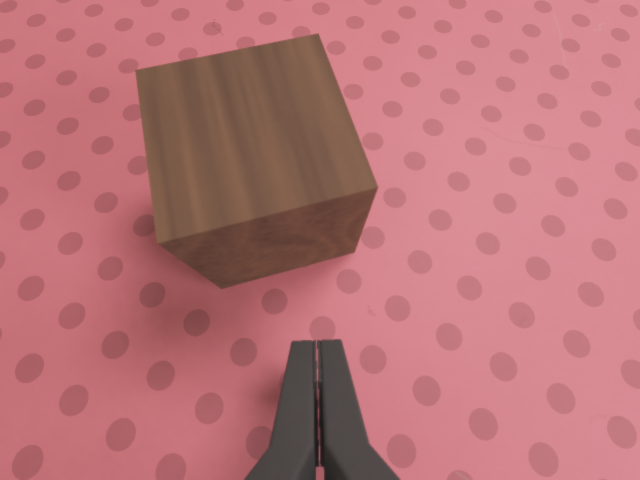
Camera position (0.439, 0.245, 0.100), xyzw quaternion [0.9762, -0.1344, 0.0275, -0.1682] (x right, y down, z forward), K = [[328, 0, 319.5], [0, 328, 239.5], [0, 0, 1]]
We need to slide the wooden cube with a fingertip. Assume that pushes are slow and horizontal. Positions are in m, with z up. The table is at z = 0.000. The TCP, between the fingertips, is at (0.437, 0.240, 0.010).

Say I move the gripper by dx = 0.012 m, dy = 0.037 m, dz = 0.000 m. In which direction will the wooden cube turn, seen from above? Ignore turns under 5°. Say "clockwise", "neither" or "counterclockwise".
counterclockwise

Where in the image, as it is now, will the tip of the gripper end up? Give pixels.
(322, 235)

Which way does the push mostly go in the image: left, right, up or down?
up

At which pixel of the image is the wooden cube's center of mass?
(263, 177)

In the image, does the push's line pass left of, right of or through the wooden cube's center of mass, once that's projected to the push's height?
Right of it

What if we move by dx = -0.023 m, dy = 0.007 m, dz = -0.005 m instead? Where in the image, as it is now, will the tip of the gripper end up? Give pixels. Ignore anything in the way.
(228, 374)
